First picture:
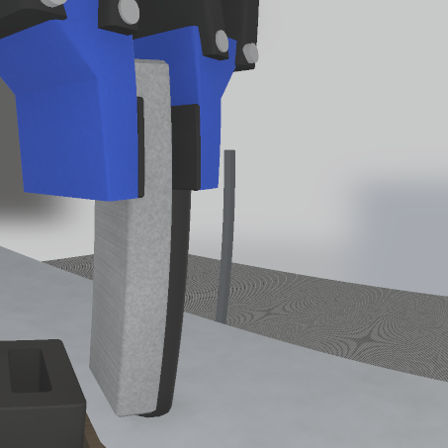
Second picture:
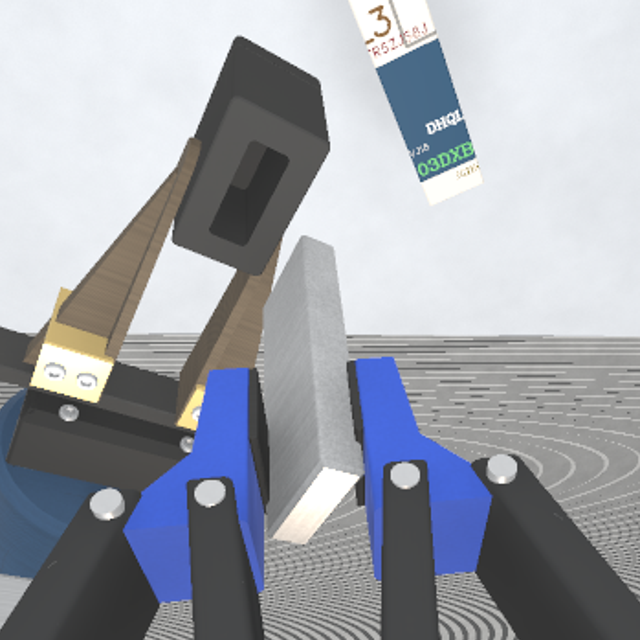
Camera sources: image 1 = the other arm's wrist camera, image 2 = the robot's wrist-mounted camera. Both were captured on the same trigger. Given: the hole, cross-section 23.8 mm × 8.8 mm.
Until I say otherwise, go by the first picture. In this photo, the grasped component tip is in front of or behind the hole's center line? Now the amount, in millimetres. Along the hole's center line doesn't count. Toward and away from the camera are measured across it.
In front, 10.1 mm
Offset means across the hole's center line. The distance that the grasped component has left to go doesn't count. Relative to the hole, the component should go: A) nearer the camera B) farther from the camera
B
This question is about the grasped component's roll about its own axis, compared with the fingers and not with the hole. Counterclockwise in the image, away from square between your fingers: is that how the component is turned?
No
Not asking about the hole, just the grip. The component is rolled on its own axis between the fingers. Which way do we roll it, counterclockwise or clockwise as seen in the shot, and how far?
Counterclockwise, 29°
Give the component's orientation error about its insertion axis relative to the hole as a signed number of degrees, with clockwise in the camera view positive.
-2°
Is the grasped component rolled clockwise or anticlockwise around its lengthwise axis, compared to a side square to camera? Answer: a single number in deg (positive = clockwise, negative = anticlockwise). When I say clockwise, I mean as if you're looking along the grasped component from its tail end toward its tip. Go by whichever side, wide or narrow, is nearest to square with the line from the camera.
-19
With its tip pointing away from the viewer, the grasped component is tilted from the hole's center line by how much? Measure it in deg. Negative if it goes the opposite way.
0
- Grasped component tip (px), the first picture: [119, 390]
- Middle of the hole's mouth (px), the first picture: [27, 368]
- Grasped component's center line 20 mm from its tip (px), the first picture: [126, 304]
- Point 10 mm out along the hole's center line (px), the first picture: [28, 330]
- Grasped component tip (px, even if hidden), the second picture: [297, 277]
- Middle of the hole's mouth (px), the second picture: [248, 196]
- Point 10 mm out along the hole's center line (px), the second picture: [247, 222]
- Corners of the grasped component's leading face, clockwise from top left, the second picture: [303, 236], [330, 246], [291, 315], [266, 306]
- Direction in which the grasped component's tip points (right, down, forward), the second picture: [-0.12, -0.74, 0.66]
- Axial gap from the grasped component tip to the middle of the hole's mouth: 0.1 mm
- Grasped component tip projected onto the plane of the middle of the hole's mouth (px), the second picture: [297, 277]
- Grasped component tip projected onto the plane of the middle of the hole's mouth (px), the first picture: [119, 390]
